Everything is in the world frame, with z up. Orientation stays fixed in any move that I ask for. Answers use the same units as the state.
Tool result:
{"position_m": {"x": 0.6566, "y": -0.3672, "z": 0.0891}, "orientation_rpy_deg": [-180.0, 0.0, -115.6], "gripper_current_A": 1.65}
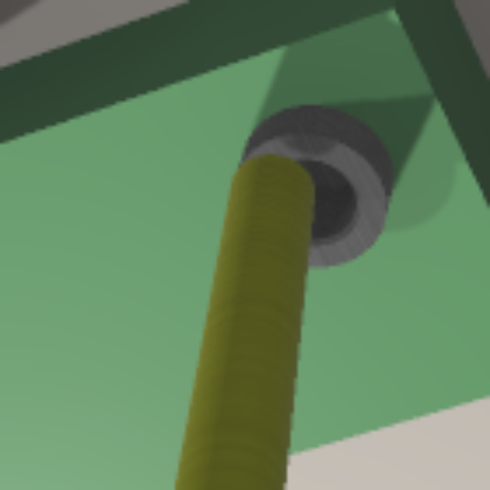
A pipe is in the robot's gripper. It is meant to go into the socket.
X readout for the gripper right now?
0.6566 m

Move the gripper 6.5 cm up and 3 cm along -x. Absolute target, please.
{"x": 0.6266, "y": -0.3672, "z": 0.1541}

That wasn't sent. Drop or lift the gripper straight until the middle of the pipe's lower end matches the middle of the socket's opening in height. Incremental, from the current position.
{"x": 0.0000, "y": 0.0000, "z": -0.0032}
